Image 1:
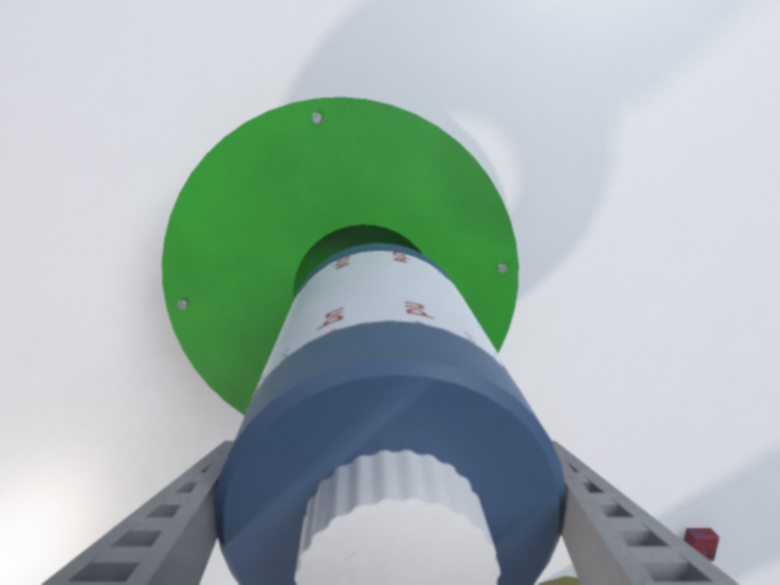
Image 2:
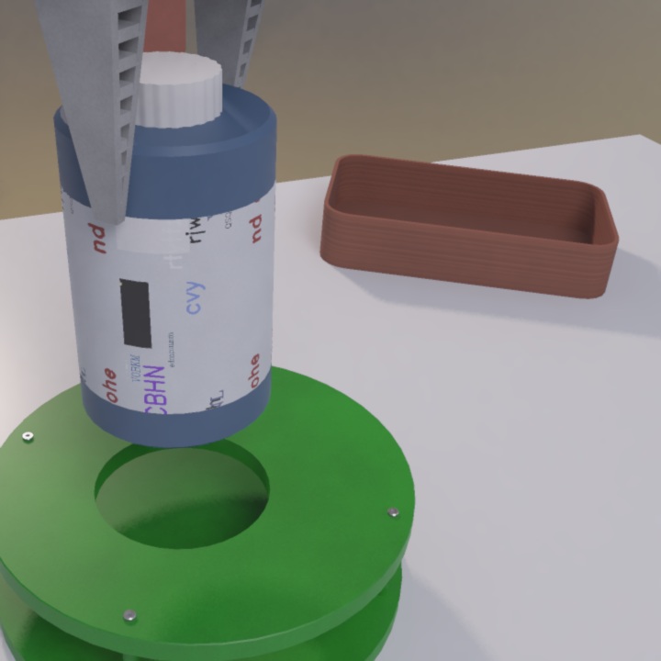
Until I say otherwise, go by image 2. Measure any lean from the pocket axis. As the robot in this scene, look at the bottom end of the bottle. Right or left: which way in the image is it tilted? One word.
right
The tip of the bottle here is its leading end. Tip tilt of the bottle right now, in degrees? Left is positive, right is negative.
-2°
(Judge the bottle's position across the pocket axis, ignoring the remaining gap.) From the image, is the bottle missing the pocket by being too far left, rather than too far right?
Yes
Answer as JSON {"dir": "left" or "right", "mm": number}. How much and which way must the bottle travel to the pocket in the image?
{"dir": "right", "mm": 2.0}
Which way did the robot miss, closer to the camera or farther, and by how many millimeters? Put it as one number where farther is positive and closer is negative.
-4.5 mm
